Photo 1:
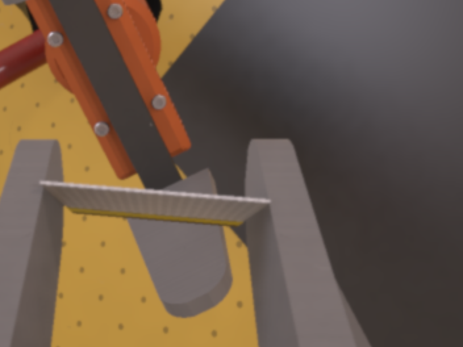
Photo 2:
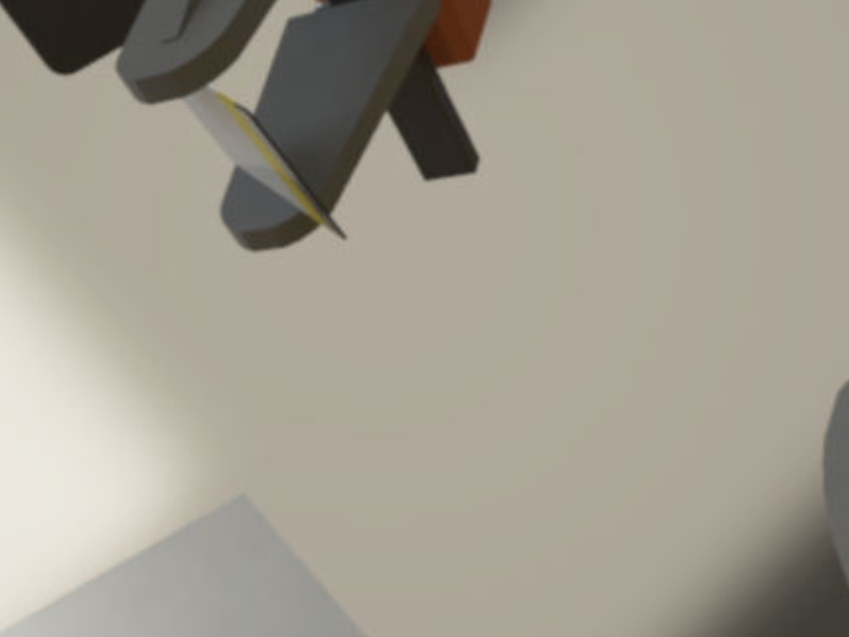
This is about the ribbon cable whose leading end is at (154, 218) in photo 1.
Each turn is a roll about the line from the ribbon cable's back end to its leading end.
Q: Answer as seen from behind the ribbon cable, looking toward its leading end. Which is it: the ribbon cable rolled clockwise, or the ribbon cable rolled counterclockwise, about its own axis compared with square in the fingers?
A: clockwise

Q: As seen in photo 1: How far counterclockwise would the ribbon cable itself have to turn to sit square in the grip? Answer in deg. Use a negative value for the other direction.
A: 5

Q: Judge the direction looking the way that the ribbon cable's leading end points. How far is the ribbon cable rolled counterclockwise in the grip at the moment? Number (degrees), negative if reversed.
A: -5
